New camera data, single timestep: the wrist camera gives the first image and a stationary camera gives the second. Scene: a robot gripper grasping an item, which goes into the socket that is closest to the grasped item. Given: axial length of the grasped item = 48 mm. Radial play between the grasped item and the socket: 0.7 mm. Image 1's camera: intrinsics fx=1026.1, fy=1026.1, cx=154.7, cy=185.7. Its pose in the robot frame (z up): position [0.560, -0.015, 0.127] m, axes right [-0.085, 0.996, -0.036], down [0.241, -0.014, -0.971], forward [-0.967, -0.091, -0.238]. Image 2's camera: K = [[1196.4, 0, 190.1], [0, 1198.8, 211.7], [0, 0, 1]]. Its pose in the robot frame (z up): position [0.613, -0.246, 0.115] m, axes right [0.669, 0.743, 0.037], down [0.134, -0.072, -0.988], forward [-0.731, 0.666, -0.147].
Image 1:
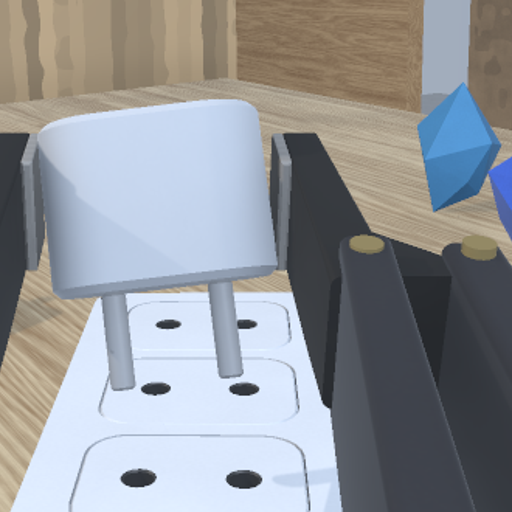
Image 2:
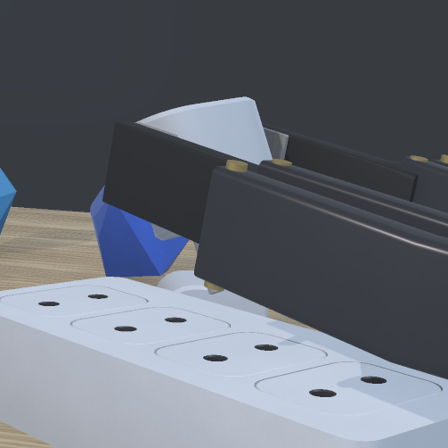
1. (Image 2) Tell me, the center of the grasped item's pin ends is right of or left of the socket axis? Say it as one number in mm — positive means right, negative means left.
-1
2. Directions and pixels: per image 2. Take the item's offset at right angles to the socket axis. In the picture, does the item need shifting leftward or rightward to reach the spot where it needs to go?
It needs shifting rightward.
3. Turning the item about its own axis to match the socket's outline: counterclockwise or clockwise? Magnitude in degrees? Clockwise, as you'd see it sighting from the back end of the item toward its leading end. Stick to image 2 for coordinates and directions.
4.7° clockwise
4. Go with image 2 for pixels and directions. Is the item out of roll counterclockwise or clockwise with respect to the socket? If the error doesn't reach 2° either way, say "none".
Counterclockwise
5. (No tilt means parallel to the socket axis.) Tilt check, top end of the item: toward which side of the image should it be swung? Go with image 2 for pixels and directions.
Right
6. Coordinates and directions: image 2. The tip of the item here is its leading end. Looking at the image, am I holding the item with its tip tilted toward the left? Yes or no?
No
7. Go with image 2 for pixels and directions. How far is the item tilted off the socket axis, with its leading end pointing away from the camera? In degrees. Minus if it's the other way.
-10.5
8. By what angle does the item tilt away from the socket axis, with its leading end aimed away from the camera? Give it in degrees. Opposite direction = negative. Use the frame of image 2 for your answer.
-10.5
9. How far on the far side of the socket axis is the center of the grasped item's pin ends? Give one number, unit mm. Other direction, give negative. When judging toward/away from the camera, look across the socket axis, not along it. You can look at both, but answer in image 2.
-2
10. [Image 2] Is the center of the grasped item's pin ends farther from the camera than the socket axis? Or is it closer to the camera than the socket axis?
Closer
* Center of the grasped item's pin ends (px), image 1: (177, 383)
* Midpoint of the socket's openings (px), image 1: (191, 478)
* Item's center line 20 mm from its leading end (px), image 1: (164, 270)
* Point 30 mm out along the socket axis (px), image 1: (186, 322)
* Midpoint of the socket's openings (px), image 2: (241, 352)
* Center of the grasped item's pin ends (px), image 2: (241, 285)
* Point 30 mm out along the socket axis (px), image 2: (246, 241)
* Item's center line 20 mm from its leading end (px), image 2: (219, 212)
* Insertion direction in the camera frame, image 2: [-0.04, 0.99, 0.15]
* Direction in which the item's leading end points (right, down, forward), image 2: [0.29, 0.96, -0.05]
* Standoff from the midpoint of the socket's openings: 19 mm
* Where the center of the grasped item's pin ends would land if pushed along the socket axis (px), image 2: (238, 354)
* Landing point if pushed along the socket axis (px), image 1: (180, 480)
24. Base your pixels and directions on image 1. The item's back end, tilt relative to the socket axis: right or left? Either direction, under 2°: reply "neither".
Left
